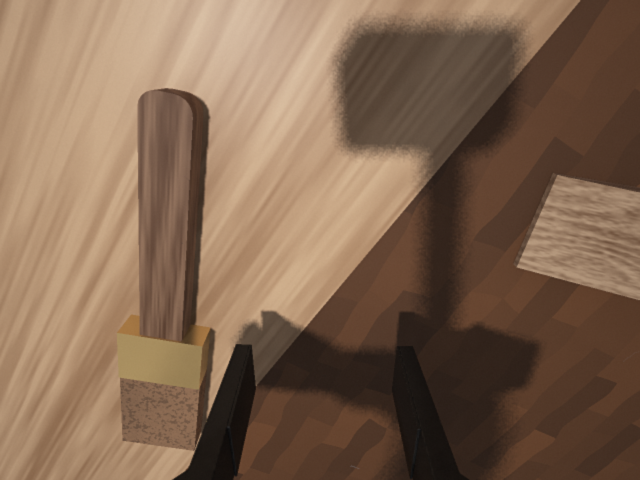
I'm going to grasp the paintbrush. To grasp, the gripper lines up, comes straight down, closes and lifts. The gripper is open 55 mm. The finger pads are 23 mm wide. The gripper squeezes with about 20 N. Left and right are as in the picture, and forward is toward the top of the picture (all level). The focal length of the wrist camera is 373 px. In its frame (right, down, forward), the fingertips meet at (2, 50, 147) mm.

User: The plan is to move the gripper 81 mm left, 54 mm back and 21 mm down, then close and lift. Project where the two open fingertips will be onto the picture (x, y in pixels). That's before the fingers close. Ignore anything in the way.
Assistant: (109, 416) and (217, 418)

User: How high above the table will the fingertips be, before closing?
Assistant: 7 mm

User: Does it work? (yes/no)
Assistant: yes

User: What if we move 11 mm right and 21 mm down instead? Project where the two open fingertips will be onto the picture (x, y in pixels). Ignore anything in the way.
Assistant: (286, 333) and (410, 334)
